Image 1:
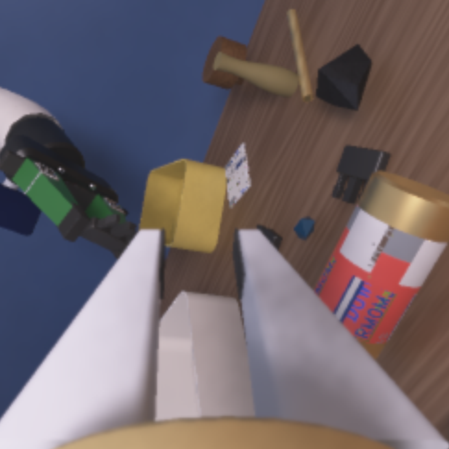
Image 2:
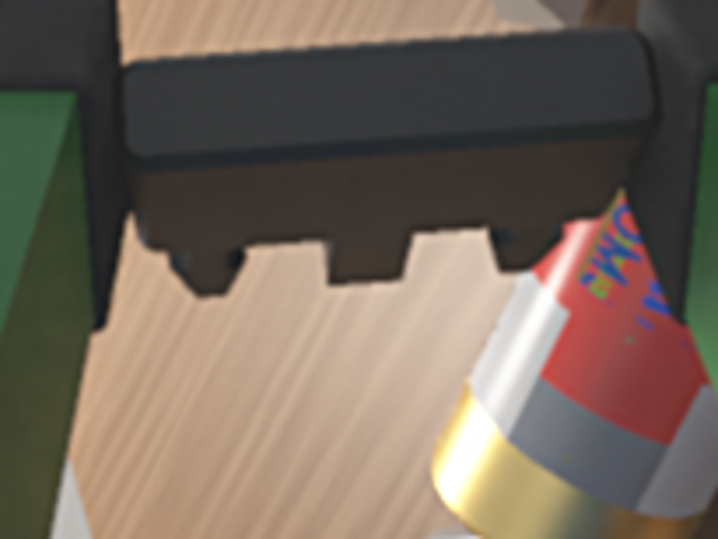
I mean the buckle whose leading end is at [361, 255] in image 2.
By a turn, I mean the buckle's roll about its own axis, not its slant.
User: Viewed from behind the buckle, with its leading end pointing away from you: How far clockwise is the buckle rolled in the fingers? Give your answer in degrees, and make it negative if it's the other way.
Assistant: -4

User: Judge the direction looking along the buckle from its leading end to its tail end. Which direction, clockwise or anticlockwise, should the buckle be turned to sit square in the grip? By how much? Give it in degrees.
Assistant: 4° anticlockwise
